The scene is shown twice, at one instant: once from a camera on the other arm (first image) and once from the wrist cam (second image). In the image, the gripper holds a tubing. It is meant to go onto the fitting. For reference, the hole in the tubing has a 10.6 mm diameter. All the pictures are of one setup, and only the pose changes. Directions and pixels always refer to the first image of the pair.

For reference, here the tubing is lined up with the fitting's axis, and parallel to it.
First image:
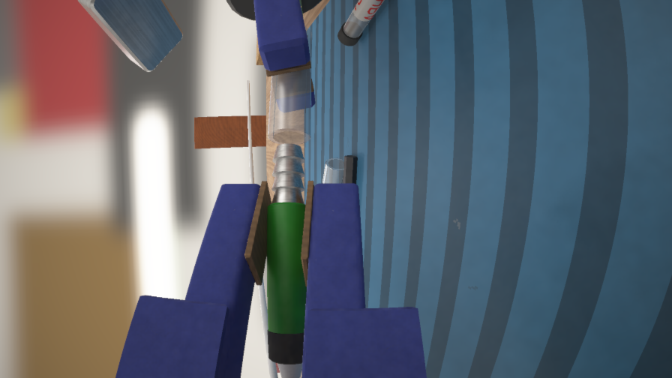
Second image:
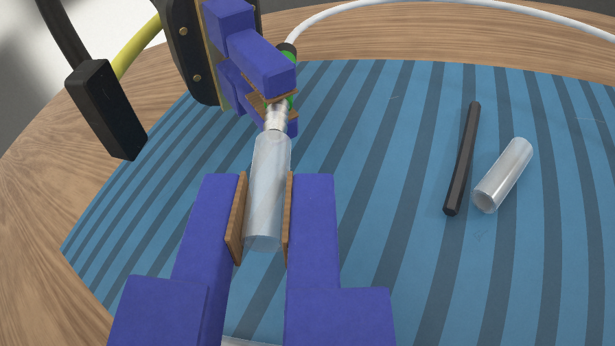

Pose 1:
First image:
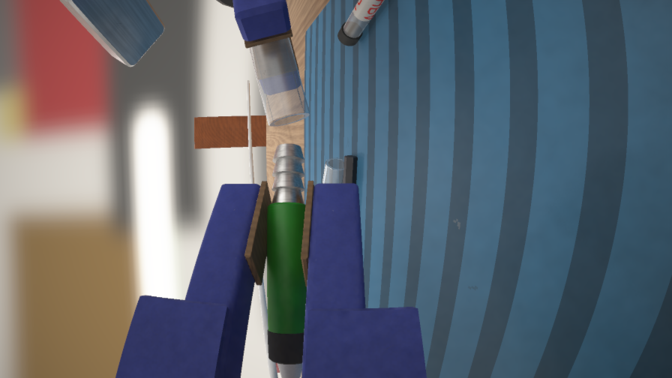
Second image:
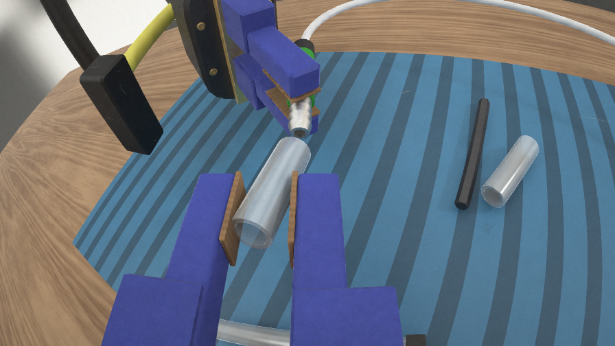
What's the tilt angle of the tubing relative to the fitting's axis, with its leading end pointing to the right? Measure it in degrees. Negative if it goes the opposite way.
17
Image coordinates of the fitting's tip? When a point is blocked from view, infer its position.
(288, 147)
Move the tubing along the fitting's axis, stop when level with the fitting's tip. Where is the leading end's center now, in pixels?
(288, 145)

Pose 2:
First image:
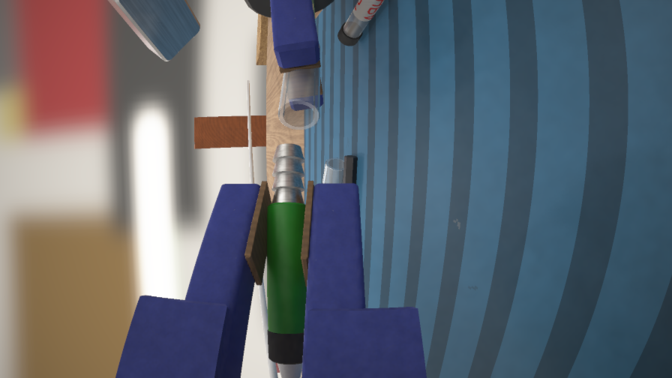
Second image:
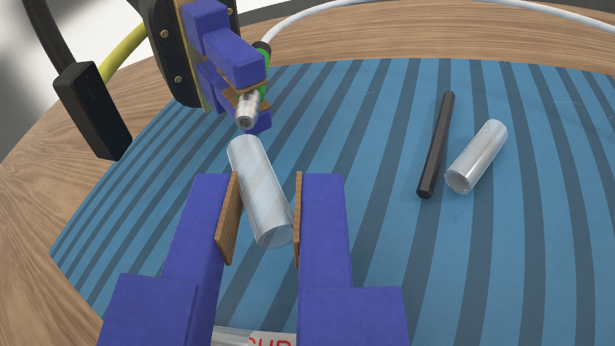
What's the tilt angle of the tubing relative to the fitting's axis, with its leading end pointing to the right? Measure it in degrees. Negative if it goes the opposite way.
-2
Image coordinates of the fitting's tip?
(288, 147)
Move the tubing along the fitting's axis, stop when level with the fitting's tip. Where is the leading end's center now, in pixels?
(298, 148)

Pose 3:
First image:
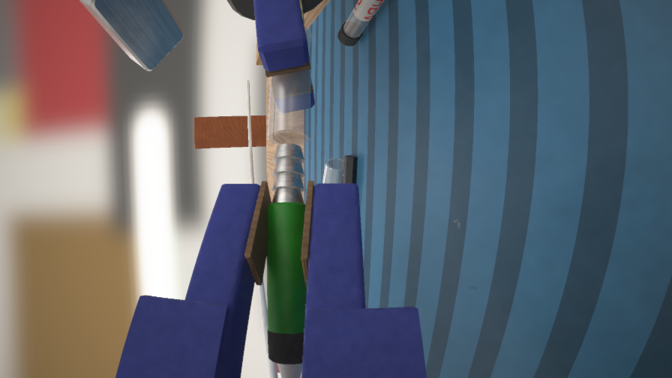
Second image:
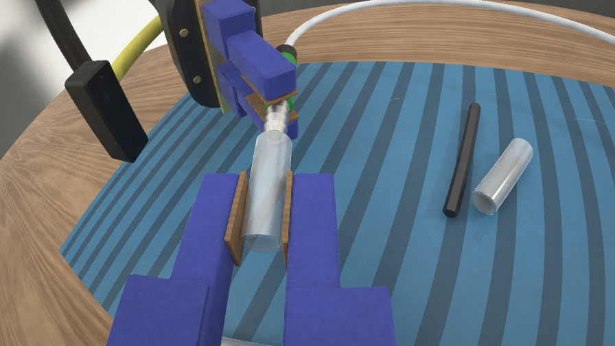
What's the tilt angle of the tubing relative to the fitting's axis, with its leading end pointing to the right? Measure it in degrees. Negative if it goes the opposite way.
1
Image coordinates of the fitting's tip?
(288, 147)
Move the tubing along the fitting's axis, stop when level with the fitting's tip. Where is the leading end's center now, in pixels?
(288, 148)
